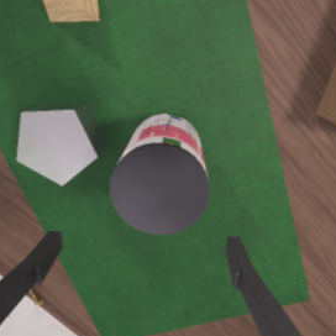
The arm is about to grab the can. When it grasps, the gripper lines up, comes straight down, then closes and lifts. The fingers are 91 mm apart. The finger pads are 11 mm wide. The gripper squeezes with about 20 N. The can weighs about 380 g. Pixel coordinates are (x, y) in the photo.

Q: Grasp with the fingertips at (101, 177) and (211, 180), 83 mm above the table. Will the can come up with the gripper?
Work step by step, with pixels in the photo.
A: Way in: clear.
The fingers overlap it by 27 mm from their tips.
Width at the pads: 73 mm
Once gripped, the pads press on it head-on.
Weight: about 380 g
Center of mass: (163, 165), 2 mm horizontally from the middle of where it's gripped
The pads can hold that.
Answer: Yes.
